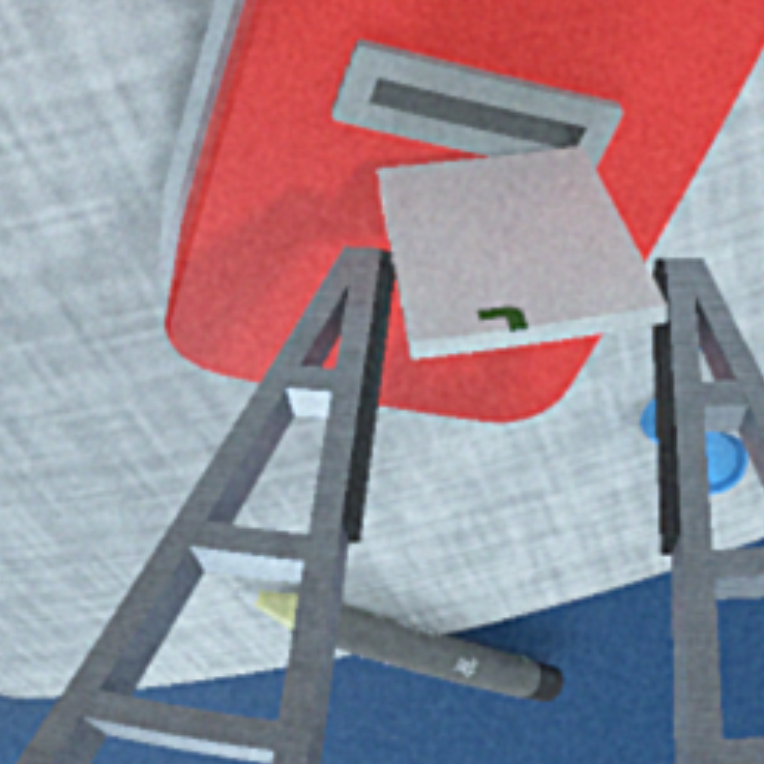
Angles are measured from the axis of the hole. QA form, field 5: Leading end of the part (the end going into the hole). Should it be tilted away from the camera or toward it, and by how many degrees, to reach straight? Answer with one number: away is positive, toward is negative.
-7°
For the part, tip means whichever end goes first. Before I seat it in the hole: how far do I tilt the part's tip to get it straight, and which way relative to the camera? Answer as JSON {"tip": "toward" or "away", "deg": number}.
{"tip": "toward", "deg": 7}
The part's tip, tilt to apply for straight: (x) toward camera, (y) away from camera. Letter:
x
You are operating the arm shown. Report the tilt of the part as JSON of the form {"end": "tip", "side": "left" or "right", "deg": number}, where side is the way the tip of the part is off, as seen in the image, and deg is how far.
{"end": "tip", "side": "left", "deg": 5}
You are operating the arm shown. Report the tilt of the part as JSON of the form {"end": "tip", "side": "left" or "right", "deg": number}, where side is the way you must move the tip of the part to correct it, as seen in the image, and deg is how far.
{"end": "tip", "side": "right", "deg": 5}
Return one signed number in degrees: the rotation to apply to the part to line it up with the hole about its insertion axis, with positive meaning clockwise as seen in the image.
21
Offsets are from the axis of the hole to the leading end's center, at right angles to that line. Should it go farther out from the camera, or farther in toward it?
Farther in toward the camera, 6 mm.
